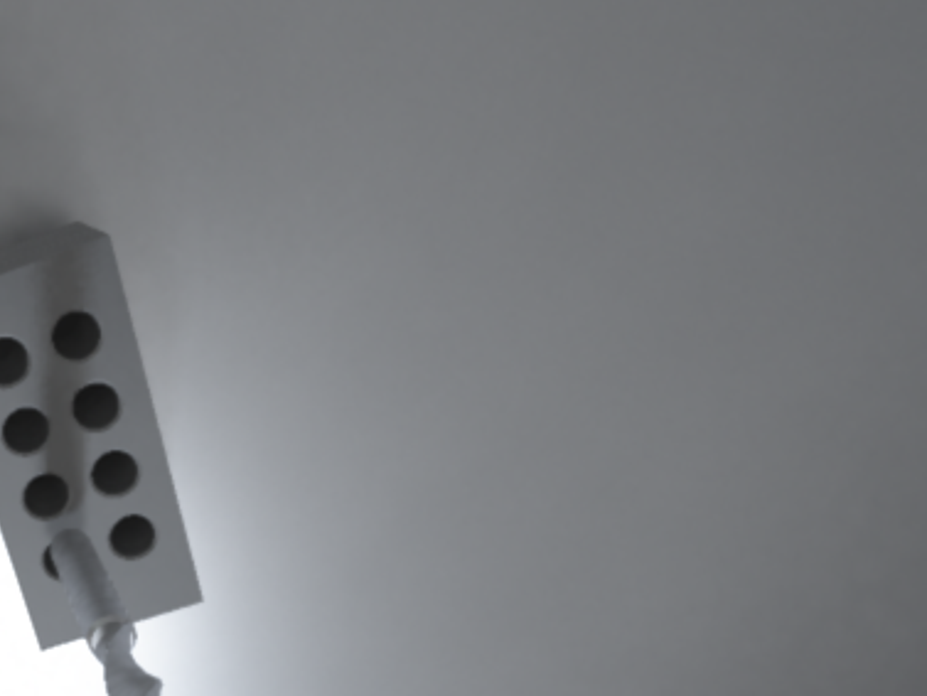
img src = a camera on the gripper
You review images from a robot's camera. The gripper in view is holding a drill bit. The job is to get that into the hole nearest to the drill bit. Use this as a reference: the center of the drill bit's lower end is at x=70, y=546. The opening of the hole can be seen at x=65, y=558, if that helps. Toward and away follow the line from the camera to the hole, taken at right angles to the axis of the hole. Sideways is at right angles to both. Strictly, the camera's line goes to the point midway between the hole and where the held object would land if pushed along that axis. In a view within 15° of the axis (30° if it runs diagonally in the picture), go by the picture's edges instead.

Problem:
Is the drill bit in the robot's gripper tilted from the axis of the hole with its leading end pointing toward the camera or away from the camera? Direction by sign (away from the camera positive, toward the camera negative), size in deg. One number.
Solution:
+1
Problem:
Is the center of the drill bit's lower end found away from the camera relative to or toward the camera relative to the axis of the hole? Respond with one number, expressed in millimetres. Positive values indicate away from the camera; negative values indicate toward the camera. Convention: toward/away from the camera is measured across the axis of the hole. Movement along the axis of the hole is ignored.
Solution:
-4.3
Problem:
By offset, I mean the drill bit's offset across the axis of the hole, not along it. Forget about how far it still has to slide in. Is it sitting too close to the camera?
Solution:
Yes
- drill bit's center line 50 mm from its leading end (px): x=118, y=652
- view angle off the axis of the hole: 23 deg
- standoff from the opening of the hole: 5.1 mm
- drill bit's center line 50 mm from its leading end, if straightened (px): x=117, y=657
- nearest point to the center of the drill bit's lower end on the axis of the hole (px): x=69, y=567
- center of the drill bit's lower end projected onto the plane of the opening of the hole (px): x=66, y=537
